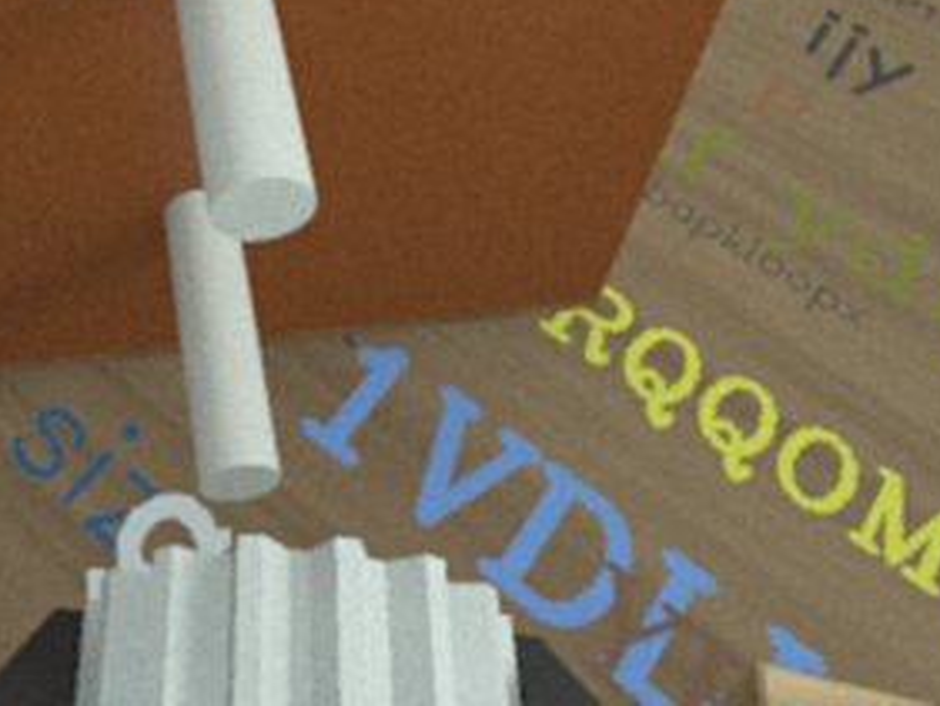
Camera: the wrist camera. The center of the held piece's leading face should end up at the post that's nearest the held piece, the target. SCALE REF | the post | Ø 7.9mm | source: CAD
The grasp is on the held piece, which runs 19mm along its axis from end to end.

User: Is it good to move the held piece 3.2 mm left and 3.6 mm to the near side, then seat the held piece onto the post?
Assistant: No. Tilt the held piece's back end 9.9° right, pivoting on its leading end. Then make that move, and slide it straight on.
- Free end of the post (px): (239, 483)
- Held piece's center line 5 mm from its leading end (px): (296, 680)
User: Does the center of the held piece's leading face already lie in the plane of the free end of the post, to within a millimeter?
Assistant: No
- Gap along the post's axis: 11.7 mm
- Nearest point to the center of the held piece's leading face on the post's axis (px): (259, 612)
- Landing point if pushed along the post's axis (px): (274, 492)
